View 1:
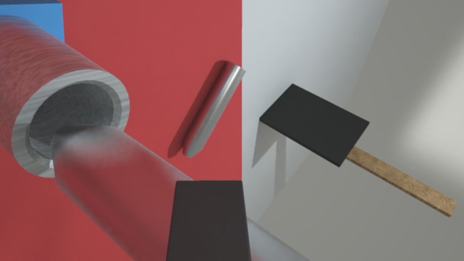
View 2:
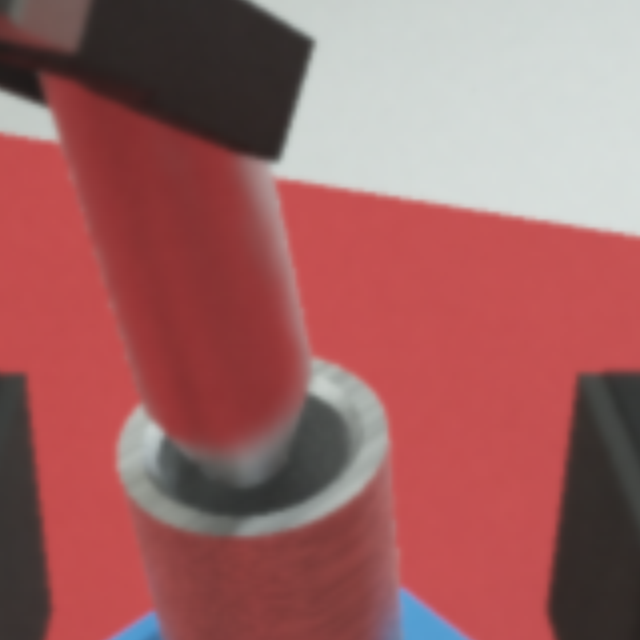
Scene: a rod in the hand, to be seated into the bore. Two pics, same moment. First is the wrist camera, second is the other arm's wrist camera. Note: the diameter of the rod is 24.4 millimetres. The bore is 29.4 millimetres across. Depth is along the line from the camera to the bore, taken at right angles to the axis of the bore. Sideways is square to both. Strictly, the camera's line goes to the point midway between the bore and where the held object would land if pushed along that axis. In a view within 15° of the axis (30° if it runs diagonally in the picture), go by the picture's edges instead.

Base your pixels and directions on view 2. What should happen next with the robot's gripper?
Tilt the rod's back end 4° right and 3° closer to the camera, pivoting on its leading end. Shift the rod 5 mm farther from the camera. Then push it straight in.
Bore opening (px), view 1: (79, 126)
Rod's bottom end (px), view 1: (69, 140)
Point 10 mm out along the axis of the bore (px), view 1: (97, 141)
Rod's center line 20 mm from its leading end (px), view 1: (105, 169)
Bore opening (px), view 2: (251, 437)
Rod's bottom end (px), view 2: (246, 459)
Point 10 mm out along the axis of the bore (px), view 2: (243, 386)
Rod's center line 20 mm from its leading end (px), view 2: (218, 348)
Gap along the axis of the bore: 1 mm
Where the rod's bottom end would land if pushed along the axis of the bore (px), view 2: (247, 463)
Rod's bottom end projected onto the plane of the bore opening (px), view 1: (68, 139)
